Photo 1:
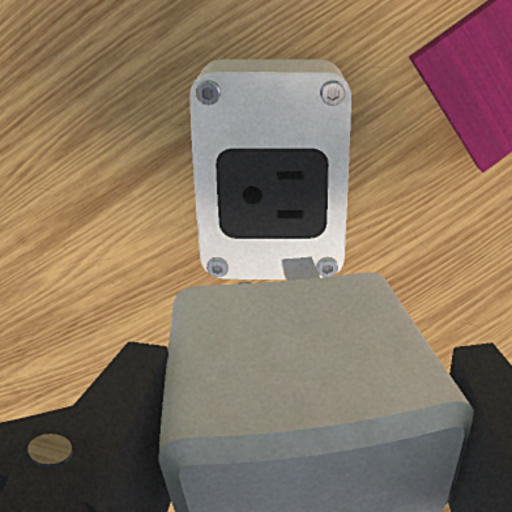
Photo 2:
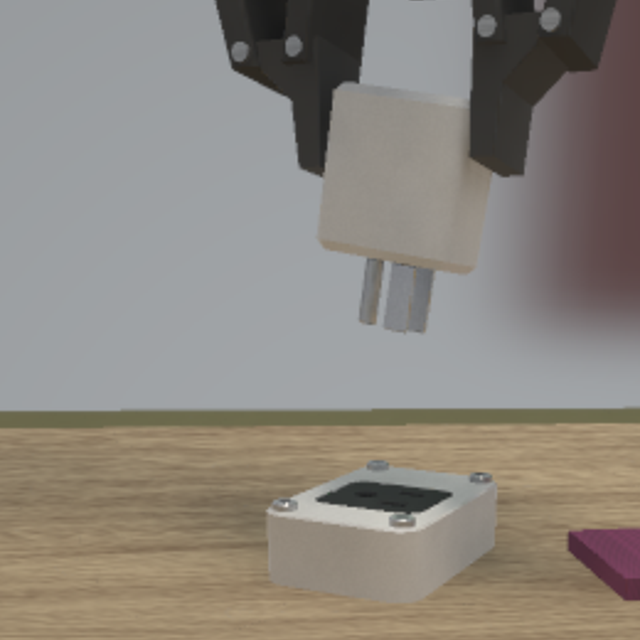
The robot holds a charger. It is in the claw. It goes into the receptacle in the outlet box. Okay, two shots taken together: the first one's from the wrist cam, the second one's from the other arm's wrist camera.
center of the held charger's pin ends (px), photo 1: (272, 287)
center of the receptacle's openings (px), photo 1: (272, 195)
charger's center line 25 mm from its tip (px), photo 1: (290, 360)
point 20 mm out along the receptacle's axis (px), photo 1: (272, 229)
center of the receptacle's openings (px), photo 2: (385, 496)
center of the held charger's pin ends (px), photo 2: (386, 327)
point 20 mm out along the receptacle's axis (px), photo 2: (385, 424)
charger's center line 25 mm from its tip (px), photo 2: (401, 227)
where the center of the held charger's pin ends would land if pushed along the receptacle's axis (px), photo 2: (386, 496)
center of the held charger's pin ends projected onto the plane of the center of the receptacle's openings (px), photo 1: (273, 195)
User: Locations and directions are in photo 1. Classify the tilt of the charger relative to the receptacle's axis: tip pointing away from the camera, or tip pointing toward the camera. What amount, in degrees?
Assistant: 5 deg away
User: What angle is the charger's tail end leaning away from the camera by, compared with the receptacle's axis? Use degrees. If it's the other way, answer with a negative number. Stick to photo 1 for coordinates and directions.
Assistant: -5
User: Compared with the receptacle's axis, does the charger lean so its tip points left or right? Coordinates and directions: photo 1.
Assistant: left
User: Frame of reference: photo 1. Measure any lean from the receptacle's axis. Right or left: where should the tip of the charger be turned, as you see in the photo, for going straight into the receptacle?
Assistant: right
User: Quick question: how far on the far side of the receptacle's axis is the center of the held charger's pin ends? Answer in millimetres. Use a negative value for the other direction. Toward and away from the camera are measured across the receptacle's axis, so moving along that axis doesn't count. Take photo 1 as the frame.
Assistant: -0.1
